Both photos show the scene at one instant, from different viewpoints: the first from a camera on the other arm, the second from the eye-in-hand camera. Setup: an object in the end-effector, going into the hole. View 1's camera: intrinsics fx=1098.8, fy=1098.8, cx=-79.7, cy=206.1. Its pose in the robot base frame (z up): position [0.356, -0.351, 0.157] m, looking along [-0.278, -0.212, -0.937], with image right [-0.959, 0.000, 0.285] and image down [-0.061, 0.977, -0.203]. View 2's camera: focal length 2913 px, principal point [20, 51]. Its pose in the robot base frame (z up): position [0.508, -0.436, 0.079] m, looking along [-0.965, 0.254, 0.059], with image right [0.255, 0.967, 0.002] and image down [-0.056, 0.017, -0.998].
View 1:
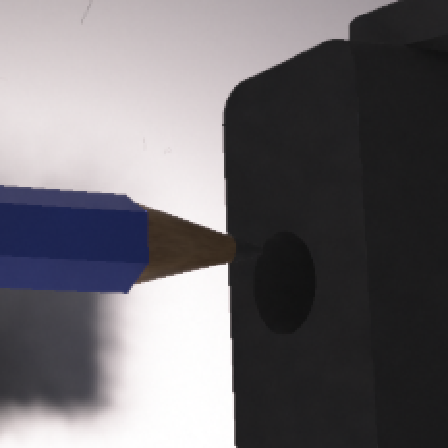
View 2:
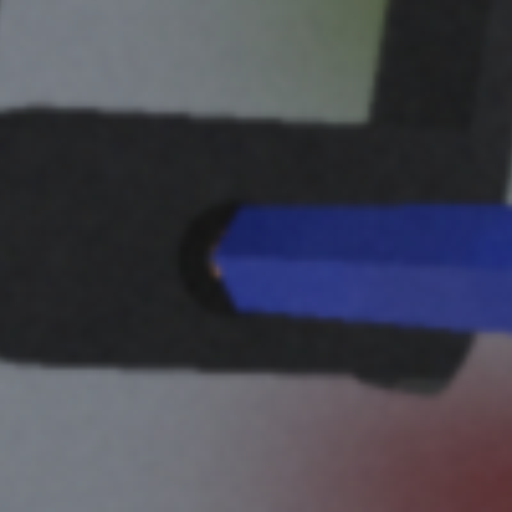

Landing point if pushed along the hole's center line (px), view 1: [282, 252]
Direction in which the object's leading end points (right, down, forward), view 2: [-0.25, 0.05, 0.97]

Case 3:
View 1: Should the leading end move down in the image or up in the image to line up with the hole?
Down

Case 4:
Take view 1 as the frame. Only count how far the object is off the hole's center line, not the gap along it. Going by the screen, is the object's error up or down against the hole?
The error is up on the screen.
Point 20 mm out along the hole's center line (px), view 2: [329, 264]
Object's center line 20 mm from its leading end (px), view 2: [304, 260]
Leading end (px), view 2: [210, 256]
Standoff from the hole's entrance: 2.3 mm
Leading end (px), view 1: [259, 250]
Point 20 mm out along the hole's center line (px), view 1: [66, 272]
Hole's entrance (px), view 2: [234, 259]
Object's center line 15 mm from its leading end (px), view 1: [98, 241]
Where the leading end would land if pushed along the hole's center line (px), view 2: [201, 256]
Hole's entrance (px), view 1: [283, 282]
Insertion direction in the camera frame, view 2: [-0.25, 0.05, 0.97]

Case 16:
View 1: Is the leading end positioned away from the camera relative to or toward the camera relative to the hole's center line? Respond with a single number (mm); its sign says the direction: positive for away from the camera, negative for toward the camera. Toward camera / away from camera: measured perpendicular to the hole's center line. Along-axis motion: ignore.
+0.2

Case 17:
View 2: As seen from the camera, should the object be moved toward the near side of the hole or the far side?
far

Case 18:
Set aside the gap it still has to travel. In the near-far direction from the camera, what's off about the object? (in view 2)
It's too near the camera.
